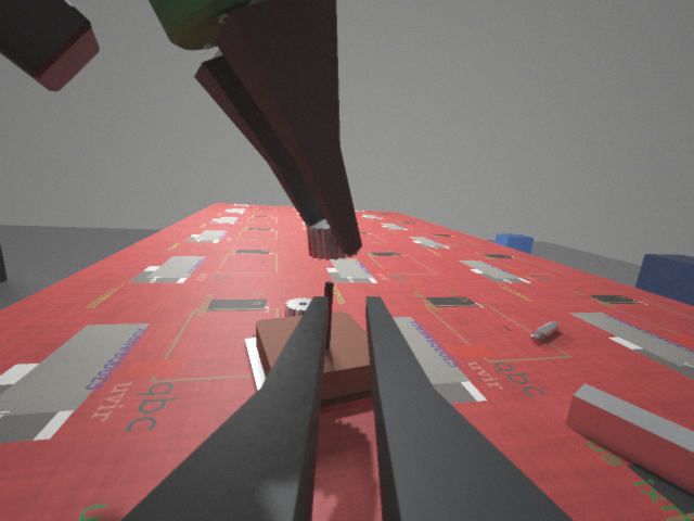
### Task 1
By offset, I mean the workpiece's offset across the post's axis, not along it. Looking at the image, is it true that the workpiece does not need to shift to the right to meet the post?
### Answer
Yes

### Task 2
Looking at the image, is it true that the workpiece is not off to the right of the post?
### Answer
No

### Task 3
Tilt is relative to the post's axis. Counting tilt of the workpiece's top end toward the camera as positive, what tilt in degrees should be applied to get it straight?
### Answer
-4.0°

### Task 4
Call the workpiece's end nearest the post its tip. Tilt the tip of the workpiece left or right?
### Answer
Left

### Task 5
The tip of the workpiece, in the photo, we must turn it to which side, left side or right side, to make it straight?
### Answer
left
